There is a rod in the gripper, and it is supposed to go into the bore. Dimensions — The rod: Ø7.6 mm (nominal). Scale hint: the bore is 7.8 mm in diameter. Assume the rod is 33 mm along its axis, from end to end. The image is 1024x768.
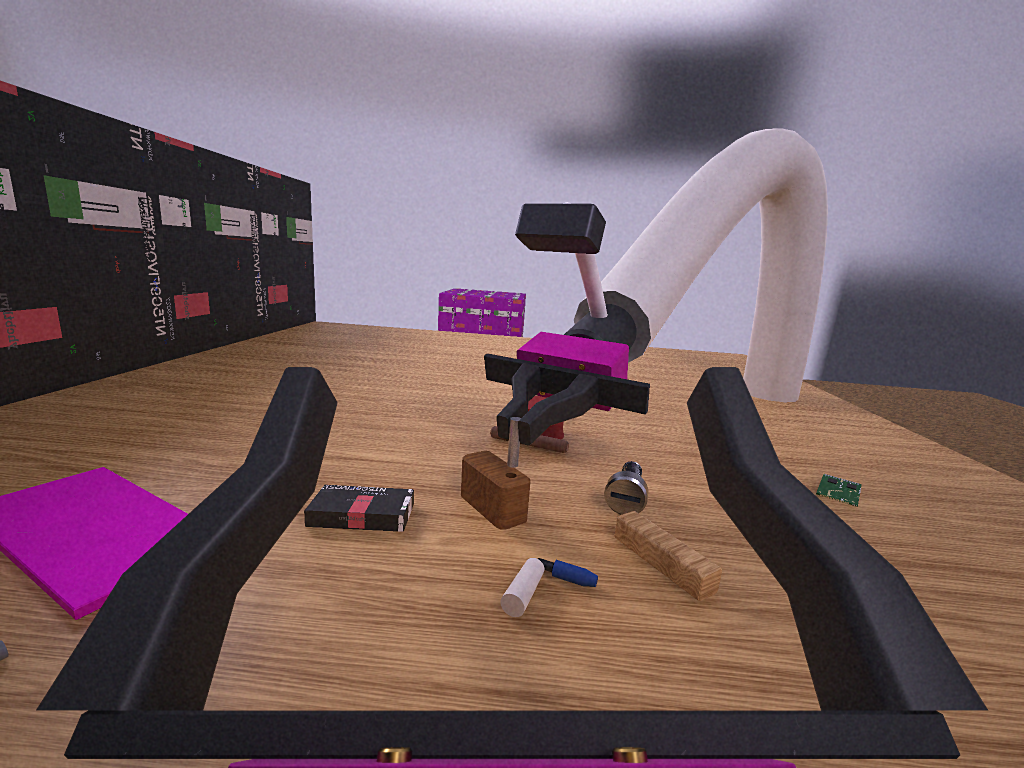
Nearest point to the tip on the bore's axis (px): (511, 465)
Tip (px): (512, 465)
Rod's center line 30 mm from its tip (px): (515, 423)
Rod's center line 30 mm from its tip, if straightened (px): (515, 423)
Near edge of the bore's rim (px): (510, 478)
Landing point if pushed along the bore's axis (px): (511, 475)
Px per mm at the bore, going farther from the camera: 0.7
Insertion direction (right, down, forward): [-0.07, 0.96, 0.26]
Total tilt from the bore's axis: 0°
